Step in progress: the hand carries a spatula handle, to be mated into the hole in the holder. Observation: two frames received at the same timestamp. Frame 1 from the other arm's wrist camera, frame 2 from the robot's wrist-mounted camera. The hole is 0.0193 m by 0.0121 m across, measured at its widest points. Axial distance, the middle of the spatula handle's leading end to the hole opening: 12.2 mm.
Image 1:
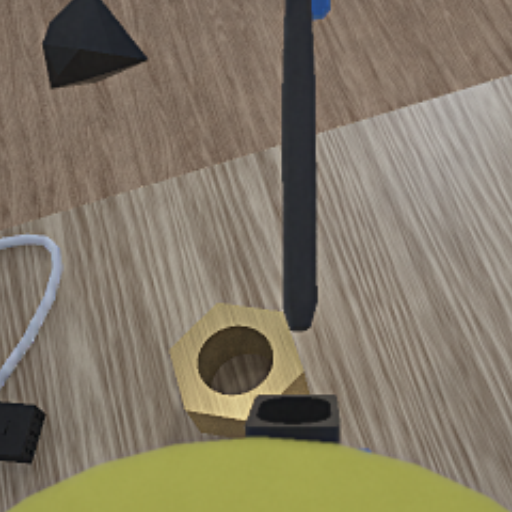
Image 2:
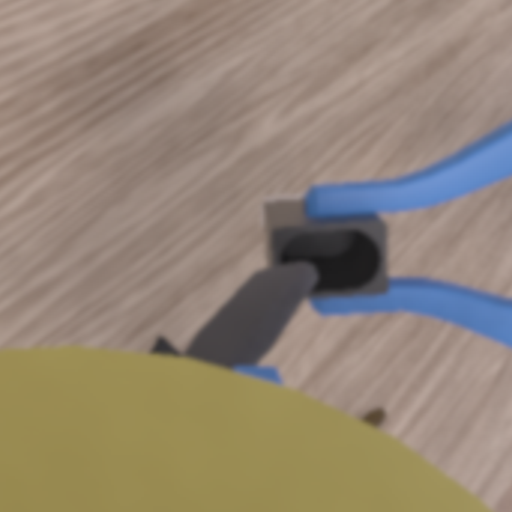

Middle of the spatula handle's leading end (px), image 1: (299, 329)
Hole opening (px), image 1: (294, 409)
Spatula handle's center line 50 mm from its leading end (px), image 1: (297, 47)
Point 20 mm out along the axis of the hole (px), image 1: (293, 287)
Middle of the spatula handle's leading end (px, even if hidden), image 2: (286, 274)
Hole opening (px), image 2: (330, 261)
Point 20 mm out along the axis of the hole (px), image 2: (342, 284)
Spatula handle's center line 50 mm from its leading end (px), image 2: (219, 359)
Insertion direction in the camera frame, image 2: [0.05, -0.23, 0.97]
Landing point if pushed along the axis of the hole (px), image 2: (282, 260)
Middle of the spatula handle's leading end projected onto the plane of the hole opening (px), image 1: (300, 397)

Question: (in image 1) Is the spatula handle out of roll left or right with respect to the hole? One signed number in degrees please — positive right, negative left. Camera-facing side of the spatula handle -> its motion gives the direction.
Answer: 9

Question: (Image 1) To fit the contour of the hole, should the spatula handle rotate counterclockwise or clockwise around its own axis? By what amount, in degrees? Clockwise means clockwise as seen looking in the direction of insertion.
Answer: Clockwise, 9°

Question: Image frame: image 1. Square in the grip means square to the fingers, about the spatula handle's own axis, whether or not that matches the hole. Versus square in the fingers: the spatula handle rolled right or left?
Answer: Right

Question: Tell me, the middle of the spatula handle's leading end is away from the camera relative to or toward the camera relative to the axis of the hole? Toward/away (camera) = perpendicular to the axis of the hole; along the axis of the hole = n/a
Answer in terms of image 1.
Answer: Away

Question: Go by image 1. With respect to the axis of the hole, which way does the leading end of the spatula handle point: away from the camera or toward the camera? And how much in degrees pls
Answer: Toward, 14°

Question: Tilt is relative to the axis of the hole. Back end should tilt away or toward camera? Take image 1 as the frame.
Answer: toward
